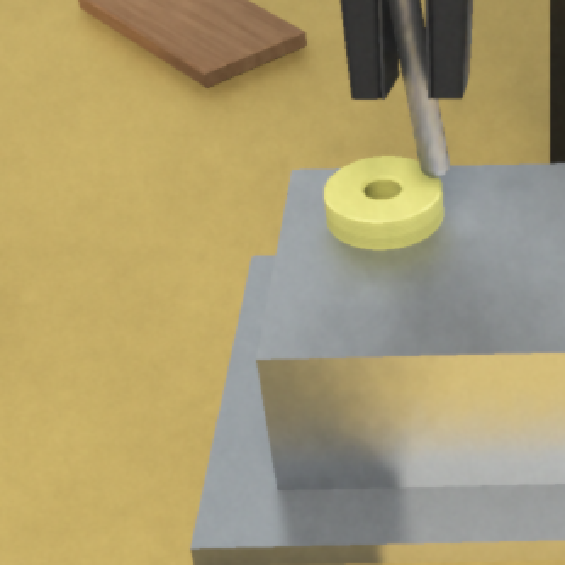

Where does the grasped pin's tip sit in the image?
(436, 176)

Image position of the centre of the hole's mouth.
(382, 186)

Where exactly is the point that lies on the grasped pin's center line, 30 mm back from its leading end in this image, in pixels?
(407, 18)

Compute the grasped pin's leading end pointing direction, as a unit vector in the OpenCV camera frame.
[0.14, 0.83, 0.55]

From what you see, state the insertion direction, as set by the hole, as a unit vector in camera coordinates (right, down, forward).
[0.02, 0.79, 0.61]

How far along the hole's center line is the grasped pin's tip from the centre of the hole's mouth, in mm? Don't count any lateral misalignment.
1.5 mm

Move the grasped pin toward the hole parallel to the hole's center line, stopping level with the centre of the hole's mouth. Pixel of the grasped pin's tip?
(437, 183)

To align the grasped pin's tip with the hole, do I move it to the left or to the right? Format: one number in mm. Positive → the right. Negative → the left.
-9.6

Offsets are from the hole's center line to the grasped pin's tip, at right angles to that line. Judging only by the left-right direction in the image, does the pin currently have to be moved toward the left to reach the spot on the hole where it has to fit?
Yes

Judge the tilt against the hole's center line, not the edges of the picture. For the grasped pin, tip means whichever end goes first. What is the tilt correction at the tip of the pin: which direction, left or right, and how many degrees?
Left, 6°

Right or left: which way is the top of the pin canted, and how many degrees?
Left, 6 degrees

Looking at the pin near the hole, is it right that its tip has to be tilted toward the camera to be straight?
No

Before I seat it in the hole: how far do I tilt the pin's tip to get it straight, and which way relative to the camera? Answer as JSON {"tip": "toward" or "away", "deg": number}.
{"tip": "away", "deg": 5}
